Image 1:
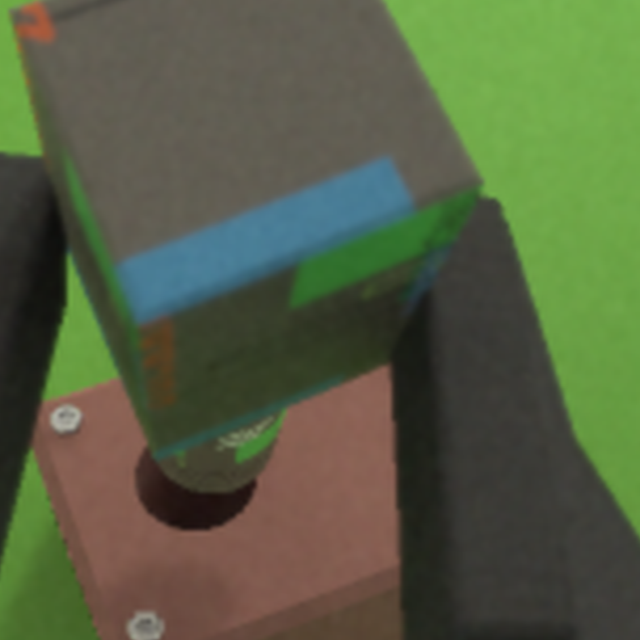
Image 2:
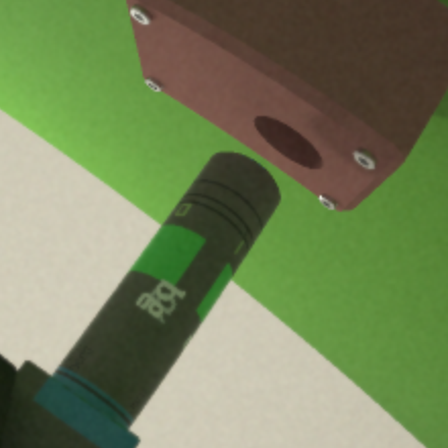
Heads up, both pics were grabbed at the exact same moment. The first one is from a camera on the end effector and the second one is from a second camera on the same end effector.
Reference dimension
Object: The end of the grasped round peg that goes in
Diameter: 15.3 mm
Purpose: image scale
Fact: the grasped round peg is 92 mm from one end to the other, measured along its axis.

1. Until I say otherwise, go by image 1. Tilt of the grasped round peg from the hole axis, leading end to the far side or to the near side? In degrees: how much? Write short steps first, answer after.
Leading end at (212, 432)
50 mm back along its center line: (222, 311)
If it were straight, that would be at (187, 165)
The difference has a component of 133.4 px to the near side
At about 8.98 px/mm, that's 133.4 / 8.98 = 14.9 mm
Its rear end leans asin(14.9 / 50) = 17° that way, so its leading end points to the far side
Answer: far side, 17°
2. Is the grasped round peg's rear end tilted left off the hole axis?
no
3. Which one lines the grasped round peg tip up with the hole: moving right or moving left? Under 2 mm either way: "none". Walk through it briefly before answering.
Leading end at (212, 432), hole at (195, 476)
Gap along the axis ≈ 11.0 mm
Pushed straight in, it lands at (216, 473)
Its miss has a component of 20.8 px right
Scale that way ≈ 7.87 px/mm
Offset = 20.8 / 7.87 = 2.6 mm
Answer: left
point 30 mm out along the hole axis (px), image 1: (180, 351)
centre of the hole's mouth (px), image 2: (288, 142)
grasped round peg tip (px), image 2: (246, 178)
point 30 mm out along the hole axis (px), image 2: (199, 268)
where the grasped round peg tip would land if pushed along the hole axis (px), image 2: (277, 134)
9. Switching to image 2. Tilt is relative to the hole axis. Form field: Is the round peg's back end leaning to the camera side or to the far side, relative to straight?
The back end leans 17° to the camera side.
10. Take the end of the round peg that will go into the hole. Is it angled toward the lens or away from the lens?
Away from the lens
